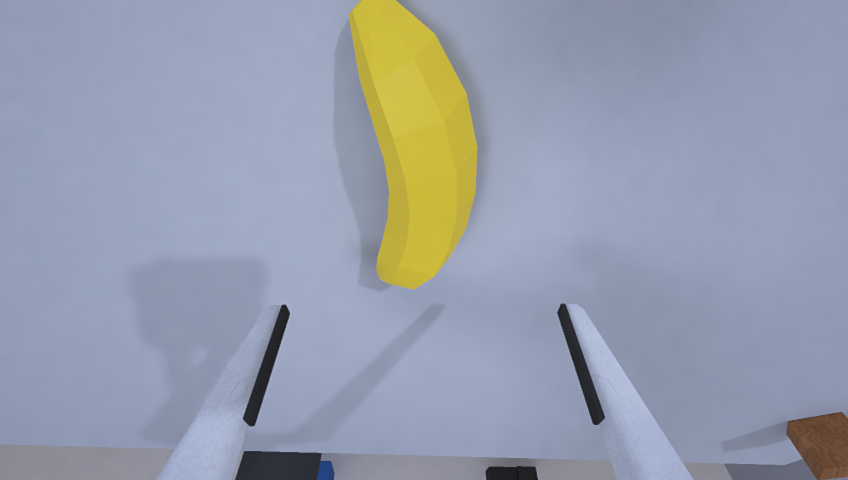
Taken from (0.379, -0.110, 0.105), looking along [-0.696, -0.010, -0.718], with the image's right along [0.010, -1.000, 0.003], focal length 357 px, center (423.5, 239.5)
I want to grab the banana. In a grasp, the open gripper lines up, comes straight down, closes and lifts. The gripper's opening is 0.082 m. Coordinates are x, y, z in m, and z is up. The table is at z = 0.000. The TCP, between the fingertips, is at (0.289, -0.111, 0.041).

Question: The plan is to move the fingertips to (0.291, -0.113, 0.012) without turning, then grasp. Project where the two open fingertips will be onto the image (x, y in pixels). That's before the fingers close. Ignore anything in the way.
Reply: (312, 238) and (541, 237)

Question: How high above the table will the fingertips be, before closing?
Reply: 0.012 m

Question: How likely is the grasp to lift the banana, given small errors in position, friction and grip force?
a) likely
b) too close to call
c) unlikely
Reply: b

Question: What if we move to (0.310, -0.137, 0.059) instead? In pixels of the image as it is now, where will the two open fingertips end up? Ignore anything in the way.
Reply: (356, 318) and (717, 317)

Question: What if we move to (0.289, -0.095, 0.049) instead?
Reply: (224, 330) and (509, 329)
